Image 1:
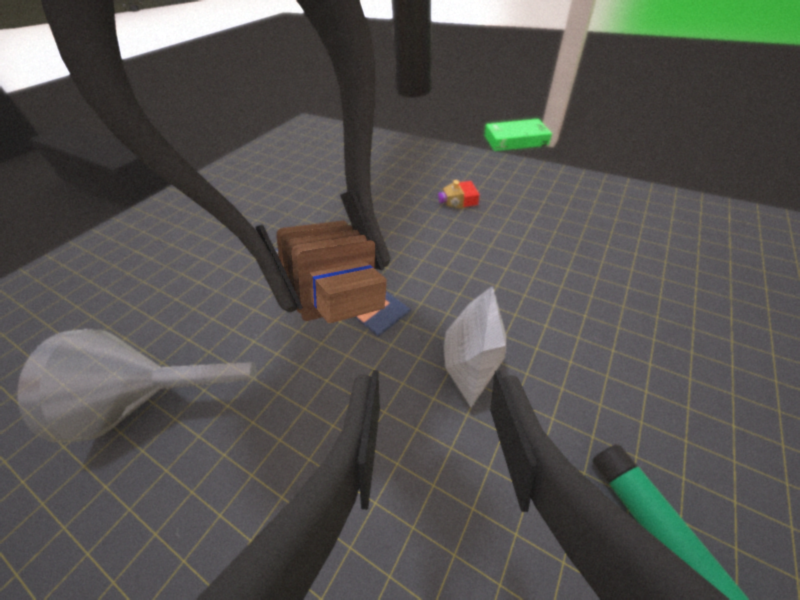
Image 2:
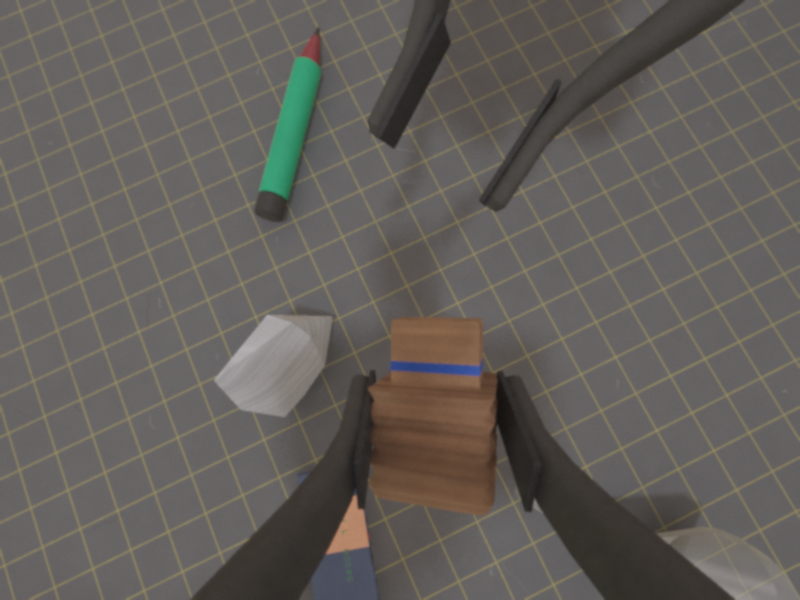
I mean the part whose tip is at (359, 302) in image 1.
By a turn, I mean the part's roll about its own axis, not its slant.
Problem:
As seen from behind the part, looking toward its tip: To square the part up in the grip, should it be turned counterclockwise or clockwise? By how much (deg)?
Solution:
Clockwise, 15 degrees

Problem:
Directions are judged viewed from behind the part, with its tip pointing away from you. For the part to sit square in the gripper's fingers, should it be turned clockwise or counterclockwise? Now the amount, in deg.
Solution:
Clockwise, 15 degrees

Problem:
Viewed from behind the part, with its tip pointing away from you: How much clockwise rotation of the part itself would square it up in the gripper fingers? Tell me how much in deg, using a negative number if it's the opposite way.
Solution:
15
